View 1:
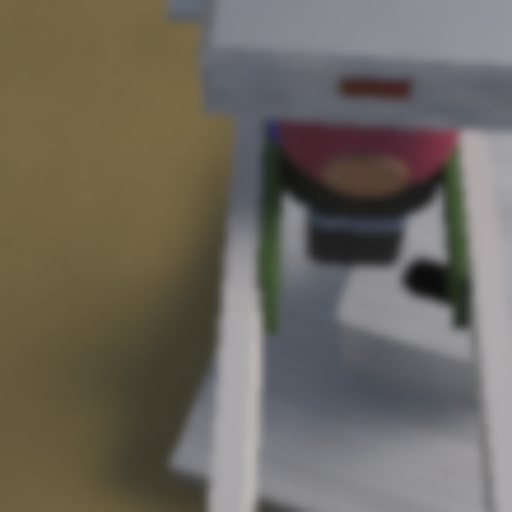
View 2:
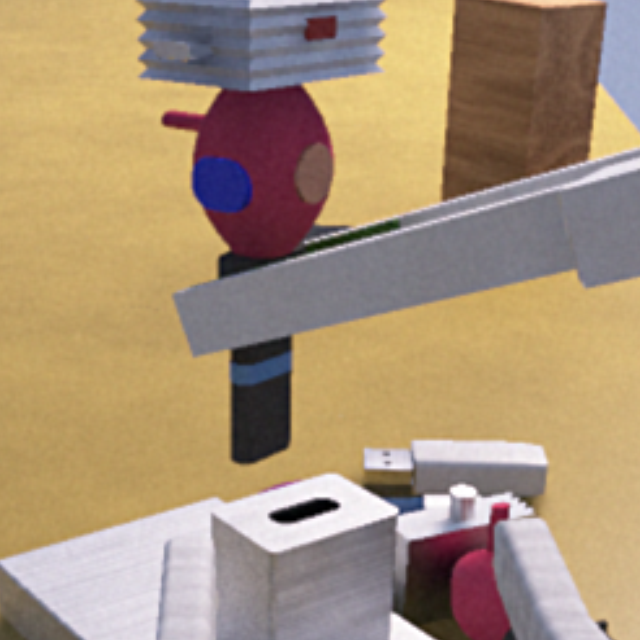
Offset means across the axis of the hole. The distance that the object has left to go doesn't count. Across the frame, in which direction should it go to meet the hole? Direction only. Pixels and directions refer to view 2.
right

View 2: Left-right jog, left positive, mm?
-7.7 mm

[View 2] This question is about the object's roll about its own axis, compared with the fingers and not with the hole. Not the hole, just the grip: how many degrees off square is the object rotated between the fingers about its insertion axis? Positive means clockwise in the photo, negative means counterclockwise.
5°

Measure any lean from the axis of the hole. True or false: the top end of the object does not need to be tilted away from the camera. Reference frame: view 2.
True

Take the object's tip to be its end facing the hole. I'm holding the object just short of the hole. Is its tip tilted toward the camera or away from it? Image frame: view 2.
Toward the camera.

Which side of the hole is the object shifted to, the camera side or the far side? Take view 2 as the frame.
The camera side, 11.5 mm.

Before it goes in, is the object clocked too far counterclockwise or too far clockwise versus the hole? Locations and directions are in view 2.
counterclockwise

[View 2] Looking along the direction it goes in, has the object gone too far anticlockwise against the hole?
Yes

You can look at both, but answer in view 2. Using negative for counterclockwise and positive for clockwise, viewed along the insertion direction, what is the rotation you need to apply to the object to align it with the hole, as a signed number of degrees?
+15°
